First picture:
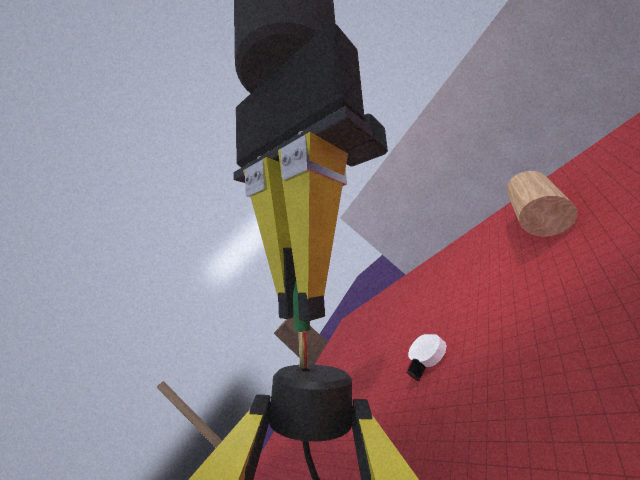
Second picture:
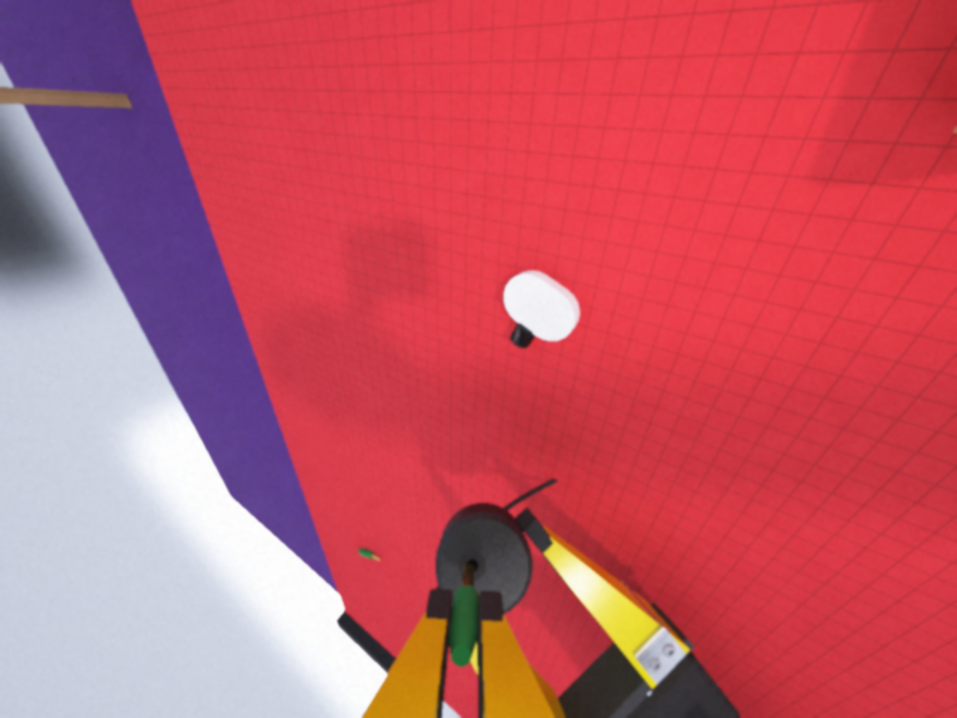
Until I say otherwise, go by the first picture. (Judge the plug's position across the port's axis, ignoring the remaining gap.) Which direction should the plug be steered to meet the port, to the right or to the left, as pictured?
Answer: It should be steered to the right.

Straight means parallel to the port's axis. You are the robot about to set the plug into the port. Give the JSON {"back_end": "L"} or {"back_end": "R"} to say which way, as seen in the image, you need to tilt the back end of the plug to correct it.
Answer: {"back_end": "R"}

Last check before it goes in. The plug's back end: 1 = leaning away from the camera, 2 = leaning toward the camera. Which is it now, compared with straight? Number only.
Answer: 2
